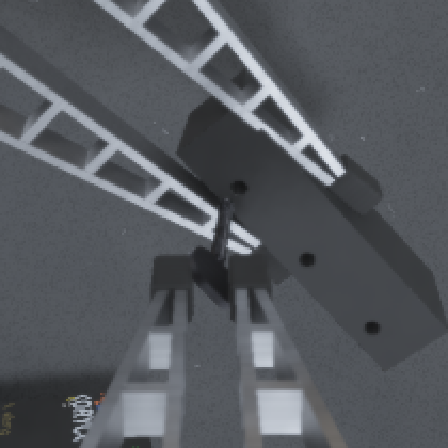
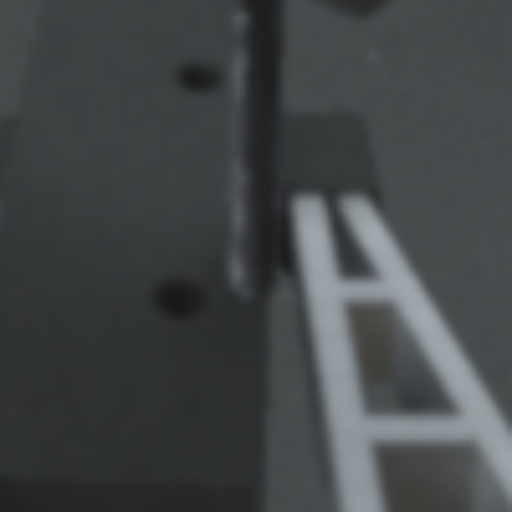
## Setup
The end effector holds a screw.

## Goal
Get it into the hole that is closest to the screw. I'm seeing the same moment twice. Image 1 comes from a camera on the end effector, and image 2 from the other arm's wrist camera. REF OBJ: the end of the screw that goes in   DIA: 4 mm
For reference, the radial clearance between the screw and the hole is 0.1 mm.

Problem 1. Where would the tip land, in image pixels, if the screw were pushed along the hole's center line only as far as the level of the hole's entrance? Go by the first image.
[226, 203]
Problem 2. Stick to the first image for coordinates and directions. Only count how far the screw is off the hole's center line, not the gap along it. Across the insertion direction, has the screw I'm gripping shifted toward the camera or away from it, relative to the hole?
It has shifted away from the camera.
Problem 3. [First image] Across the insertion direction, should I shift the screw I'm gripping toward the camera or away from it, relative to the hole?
I should shift it toward the camera.
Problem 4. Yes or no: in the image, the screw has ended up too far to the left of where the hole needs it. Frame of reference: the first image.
Yes
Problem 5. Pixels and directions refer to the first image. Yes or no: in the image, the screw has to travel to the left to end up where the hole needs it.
No
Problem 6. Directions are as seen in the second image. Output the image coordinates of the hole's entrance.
[182, 295]
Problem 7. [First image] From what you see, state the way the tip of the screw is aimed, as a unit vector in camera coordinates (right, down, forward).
[0.09, -0.36, 0.93]
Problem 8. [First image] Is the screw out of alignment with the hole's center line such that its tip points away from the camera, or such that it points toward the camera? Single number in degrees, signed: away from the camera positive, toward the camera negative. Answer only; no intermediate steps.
-1
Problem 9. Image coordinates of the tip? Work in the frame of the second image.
[253, 282]
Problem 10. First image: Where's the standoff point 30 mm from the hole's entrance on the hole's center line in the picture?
[230, 247]
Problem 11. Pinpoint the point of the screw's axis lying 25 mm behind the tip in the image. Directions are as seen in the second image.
[259, 17]
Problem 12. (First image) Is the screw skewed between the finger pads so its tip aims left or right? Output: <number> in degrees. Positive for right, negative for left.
6
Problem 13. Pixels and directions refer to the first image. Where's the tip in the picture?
[226, 204]
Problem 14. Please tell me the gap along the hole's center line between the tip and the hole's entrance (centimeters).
0.04 cm
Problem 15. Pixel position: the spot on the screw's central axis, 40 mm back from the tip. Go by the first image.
[211, 293]
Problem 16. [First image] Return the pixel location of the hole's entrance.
[239, 188]
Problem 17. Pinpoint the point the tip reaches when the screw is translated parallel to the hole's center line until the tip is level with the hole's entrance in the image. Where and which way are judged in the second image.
[253, 286]
